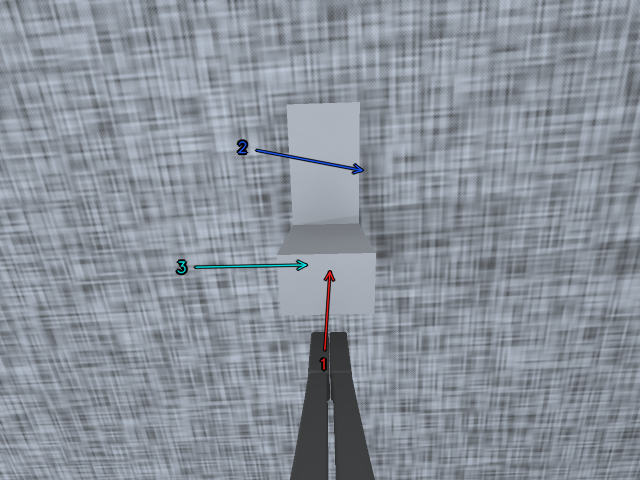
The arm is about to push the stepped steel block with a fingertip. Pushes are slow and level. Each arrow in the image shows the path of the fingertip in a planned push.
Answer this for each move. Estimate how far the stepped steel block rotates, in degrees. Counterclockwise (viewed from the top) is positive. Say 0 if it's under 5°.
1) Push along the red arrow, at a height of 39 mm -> 0
